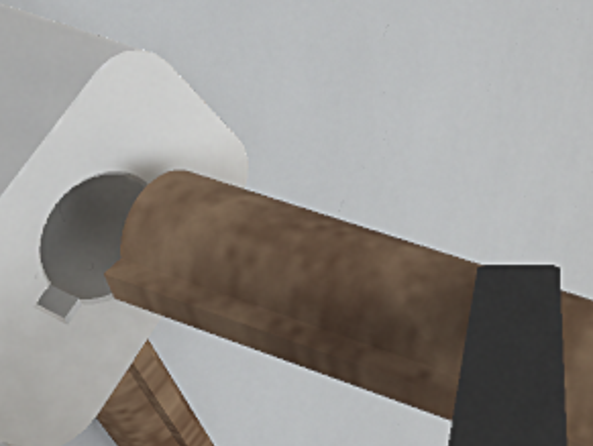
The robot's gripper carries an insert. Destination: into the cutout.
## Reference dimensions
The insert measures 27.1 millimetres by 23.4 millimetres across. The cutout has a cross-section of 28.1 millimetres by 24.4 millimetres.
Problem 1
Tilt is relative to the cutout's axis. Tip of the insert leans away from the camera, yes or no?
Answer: No

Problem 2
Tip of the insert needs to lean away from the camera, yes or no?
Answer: Yes

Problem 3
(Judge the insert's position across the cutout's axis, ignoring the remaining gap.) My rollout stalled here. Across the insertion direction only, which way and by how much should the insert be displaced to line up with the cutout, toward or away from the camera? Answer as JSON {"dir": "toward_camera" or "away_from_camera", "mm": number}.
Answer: {"dir": "toward_camera", "mm": 1.2}

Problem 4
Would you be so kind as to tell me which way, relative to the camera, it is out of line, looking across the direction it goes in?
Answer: Away from the camera

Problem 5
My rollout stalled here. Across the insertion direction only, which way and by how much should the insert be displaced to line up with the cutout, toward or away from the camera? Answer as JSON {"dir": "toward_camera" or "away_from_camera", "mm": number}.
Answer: {"dir": "toward_camera", "mm": 1.2}

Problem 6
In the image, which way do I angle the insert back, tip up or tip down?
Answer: Tip up

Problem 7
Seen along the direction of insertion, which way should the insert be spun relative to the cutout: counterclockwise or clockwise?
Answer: It should be spun counterclockwise.

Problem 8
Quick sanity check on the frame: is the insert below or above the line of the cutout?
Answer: Above
